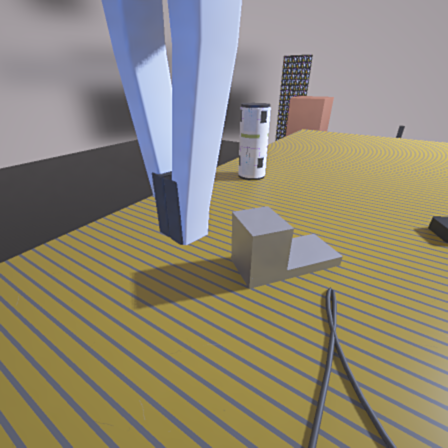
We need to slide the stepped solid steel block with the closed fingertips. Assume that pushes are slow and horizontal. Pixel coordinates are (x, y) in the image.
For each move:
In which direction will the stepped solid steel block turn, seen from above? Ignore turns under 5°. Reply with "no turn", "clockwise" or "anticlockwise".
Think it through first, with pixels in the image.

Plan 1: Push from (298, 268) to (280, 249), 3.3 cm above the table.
Center of mass: (270, 248)
The line of the push goes through the center of mass.
That leaves almost no lever to turn it.
Answer: no turn
